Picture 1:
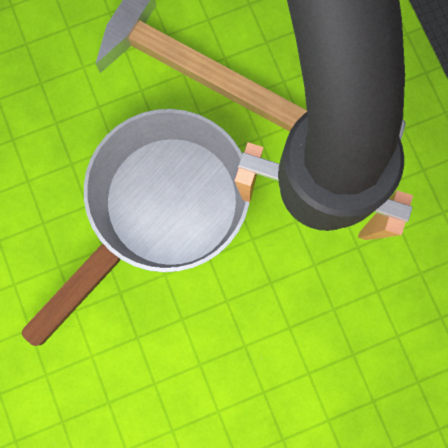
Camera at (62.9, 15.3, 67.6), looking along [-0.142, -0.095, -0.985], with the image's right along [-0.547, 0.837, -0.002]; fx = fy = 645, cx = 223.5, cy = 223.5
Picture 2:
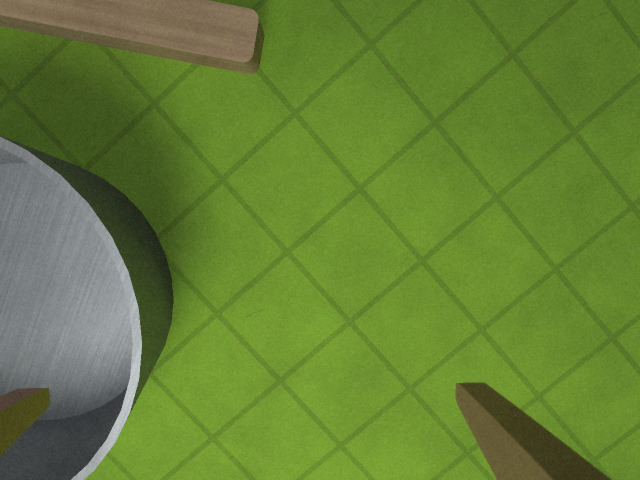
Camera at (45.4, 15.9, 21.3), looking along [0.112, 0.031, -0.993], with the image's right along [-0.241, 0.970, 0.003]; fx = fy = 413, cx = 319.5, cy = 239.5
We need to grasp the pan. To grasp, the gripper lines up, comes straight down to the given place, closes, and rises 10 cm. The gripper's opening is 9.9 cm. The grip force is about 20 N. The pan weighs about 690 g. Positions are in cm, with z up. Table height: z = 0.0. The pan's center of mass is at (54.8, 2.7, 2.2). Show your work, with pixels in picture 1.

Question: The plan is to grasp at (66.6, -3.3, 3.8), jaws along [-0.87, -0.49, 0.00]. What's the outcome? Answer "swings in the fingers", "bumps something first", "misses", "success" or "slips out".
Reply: Open fingertips: (43, 314) and (54, 215)
Their height above the table: 3.8 cm
Way in: a finger hits the pan at (34, 318).
Answer: bumps something first
